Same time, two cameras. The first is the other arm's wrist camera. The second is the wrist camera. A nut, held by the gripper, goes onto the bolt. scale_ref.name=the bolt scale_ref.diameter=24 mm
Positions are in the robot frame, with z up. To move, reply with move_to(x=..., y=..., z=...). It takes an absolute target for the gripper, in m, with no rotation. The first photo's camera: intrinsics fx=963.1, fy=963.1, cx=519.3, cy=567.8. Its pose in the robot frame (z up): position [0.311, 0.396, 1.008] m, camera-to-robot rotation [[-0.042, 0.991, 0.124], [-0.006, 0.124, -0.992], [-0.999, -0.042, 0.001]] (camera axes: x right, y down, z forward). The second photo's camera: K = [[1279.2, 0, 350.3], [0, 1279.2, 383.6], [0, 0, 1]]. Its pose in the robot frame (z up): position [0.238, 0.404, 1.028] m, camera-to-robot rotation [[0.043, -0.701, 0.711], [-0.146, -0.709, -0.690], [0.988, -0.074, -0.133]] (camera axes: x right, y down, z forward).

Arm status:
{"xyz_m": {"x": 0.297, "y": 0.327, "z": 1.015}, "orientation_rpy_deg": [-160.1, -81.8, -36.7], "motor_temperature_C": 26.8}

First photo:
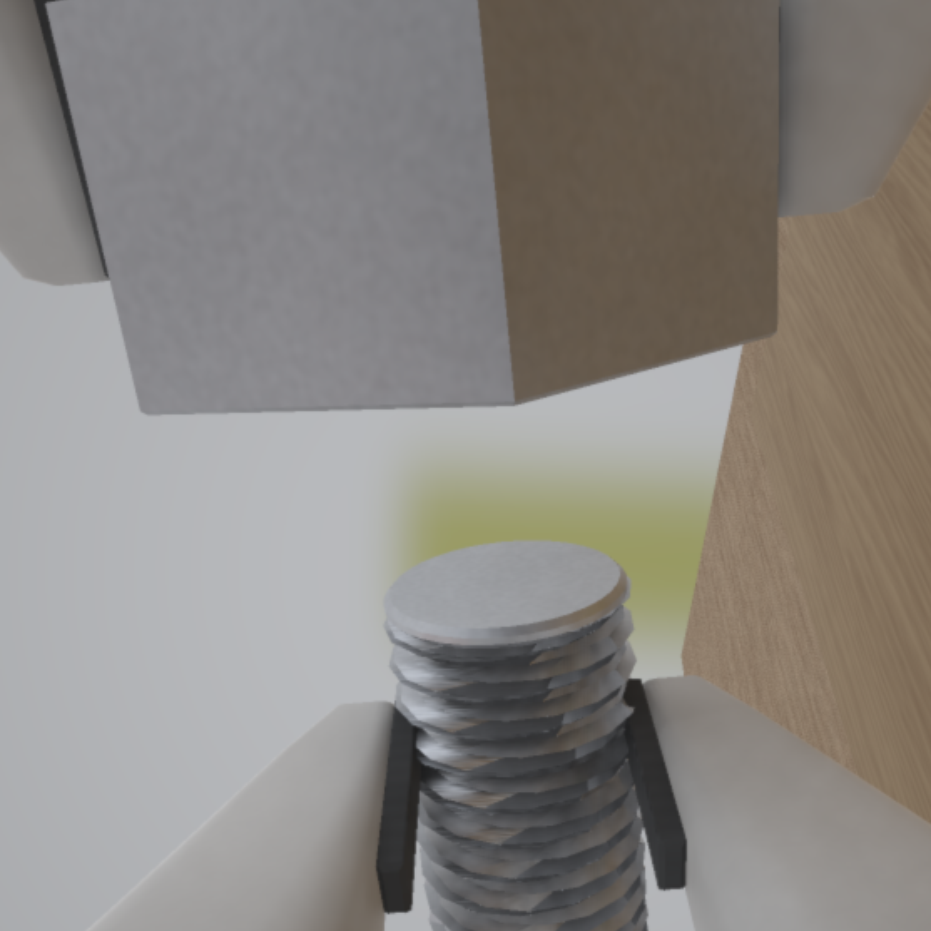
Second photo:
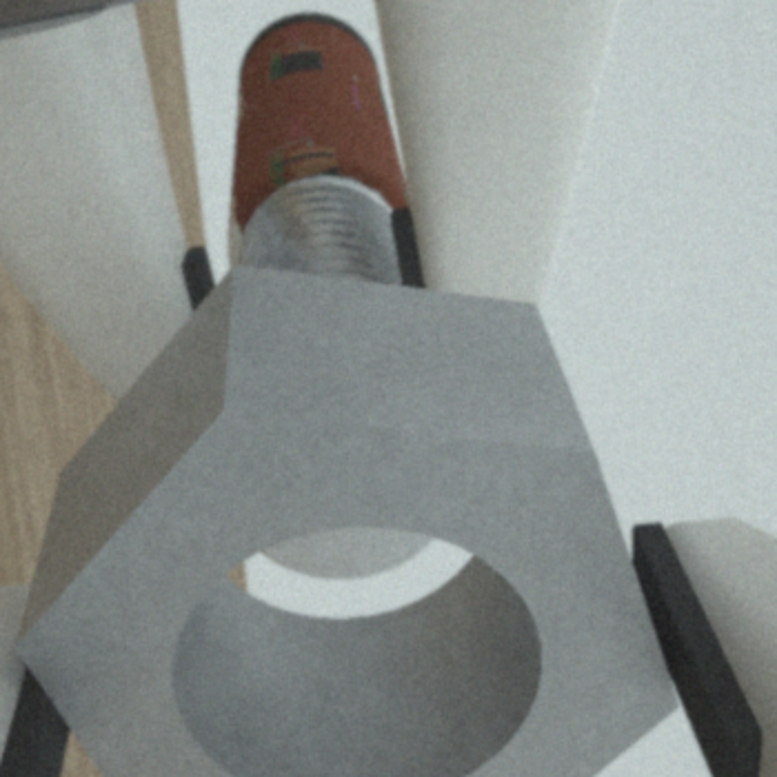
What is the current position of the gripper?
{"x": 0.297, "y": 0.327, "z": 1.015}

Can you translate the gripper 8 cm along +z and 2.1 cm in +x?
move_to(x=0.318, y=0.327, z=1.095)
